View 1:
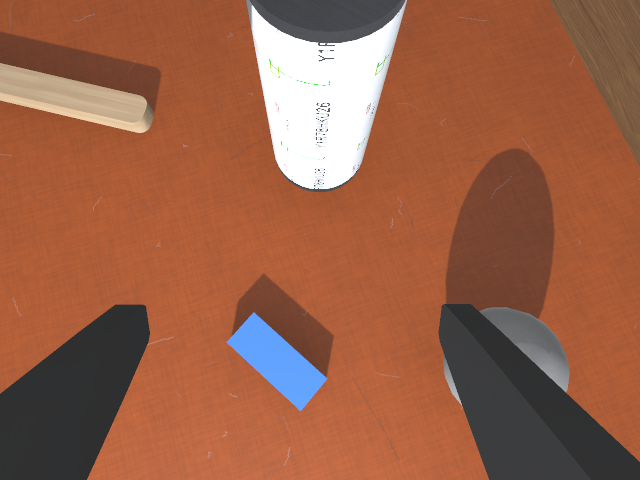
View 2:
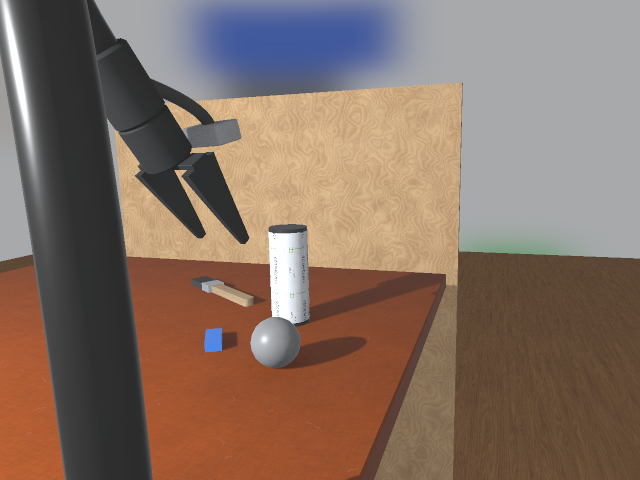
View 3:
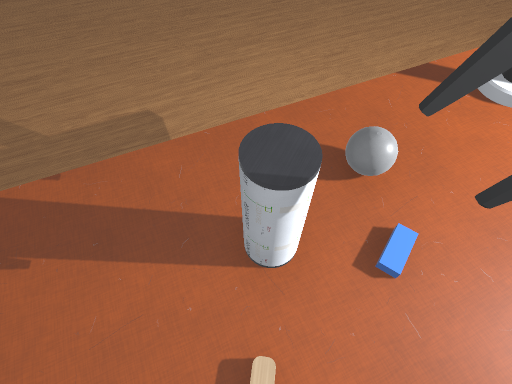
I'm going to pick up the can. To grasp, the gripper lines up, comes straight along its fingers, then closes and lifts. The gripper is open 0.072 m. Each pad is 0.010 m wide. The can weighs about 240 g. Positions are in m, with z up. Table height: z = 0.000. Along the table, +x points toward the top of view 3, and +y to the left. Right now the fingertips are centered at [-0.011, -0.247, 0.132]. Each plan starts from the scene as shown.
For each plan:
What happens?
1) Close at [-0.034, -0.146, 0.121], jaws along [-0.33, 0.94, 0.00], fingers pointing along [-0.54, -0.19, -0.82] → It's held firmly, and lifts cleanly.
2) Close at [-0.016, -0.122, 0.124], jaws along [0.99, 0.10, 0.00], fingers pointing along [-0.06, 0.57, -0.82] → It's held firmly, and lifts cleanly.
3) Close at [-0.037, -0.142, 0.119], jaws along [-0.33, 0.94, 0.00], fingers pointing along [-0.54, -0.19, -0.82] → It's held firmly, and lifts cleanly.
